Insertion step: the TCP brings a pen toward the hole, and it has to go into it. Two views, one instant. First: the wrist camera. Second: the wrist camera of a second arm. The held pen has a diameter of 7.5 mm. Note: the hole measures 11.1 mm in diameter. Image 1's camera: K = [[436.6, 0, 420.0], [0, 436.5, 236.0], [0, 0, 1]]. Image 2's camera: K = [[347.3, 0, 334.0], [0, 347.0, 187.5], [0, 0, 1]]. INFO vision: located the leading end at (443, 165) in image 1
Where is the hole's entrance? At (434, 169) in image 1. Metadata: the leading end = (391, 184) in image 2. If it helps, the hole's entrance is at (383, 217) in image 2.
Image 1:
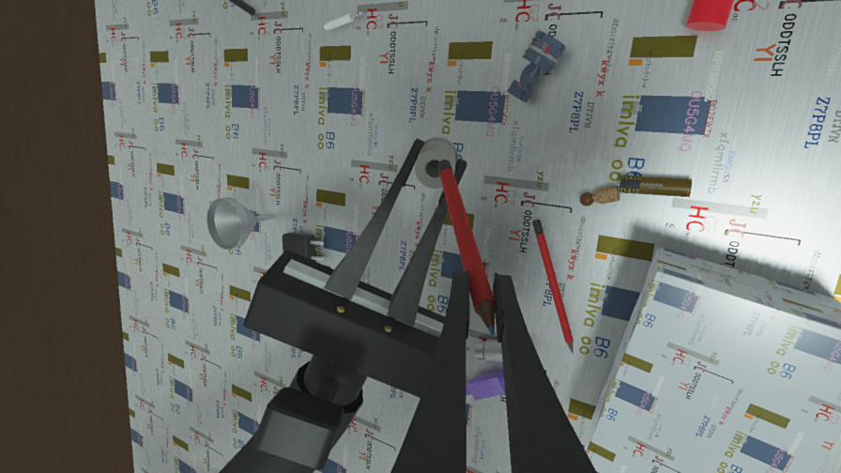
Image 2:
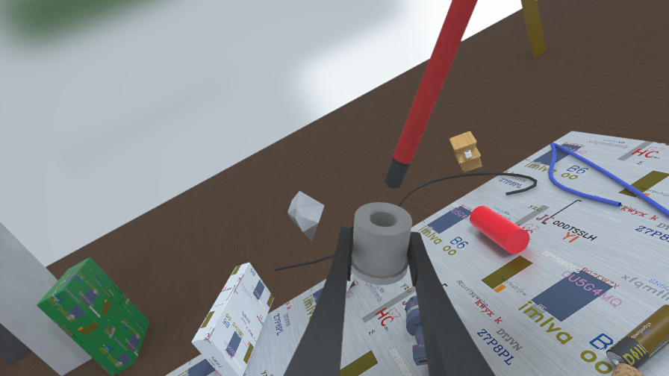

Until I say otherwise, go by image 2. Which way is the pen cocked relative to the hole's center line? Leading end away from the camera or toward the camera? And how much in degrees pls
2° away
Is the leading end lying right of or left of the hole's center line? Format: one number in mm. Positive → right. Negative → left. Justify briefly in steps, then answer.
Leading end at (391, 184), hole at (383, 217)
Gap along the axis ≈ 11.4 mm
Pushed straight in, it lands at (389, 207)
Its miss has a component of 4.5 px right
Scale that way ≈ 2.37 px/mm
Offset = 4.5 / 2.37 = 1.9 mm
Answer: +1.9
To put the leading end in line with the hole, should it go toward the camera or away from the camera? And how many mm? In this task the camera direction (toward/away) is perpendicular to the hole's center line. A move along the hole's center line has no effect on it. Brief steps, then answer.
Image 2: leading end at (391, 184), hole at (383, 217)
Image 1: leading end at (443, 165), hole at (434, 169)
Let g be the gap along the axis, d the offset away from image 2's camera, and s the offset to the right in image 2
s ≈ 1.9 mm
In image 2 it looks 14.1 mm out along the axis: 0.83 g + 0.56 d = 14.1
In image 1 it looks -3.5 mm out along the axis: 0.31 g - 0.9 d + 0.31 s = -3.5
Solving: g = 11.3 mm, d = 8.4 mm
Answer: 8.4 mm toward
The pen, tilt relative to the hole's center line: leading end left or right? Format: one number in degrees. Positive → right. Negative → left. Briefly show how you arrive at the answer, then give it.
Leading end at (391, 184)
50 mm back along its center line: (438, 66)
If it were straight, that would be at (407, 60)
The difference has a component of 31.7 px right
At about 2.96 px/mm, that's 31.7 / 2.96 = 10.7 mm
Its rear end leans asin(10.7 / 50) = 12° that way, so its leading end points left
Answer: -12
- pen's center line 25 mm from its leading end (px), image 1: (449, 185)
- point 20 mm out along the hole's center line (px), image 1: (432, 180)
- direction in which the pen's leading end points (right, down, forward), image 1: [-0.08, -0.55, 0.83]
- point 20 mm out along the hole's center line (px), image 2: (388, 175)
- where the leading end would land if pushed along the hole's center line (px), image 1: (444, 159)
